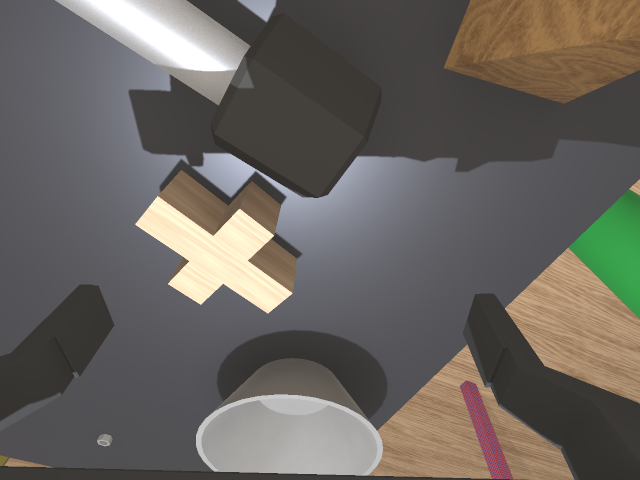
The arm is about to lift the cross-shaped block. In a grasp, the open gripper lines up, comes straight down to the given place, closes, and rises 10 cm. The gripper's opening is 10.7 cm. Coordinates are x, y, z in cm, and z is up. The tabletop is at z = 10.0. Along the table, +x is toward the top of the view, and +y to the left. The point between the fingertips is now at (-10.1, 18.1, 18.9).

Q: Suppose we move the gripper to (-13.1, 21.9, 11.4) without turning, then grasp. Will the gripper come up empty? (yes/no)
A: no
